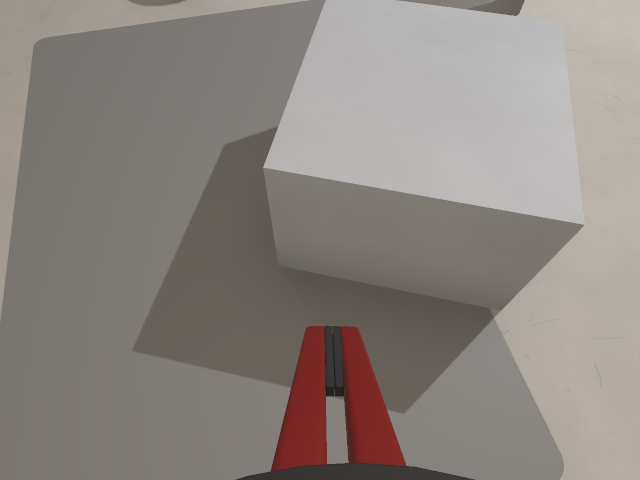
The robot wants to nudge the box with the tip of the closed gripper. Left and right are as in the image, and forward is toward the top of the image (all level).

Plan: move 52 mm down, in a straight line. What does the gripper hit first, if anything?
Nothing
